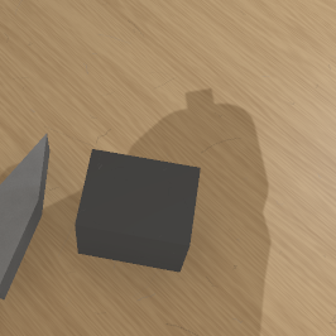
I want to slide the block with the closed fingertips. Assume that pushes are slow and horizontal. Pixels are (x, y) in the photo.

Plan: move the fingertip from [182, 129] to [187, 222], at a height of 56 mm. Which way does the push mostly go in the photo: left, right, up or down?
down

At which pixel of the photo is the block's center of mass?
[137, 212]

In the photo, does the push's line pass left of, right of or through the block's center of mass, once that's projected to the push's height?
Right of it

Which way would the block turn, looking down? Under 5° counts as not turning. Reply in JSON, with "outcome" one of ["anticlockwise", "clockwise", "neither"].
{"outcome": "clockwise"}
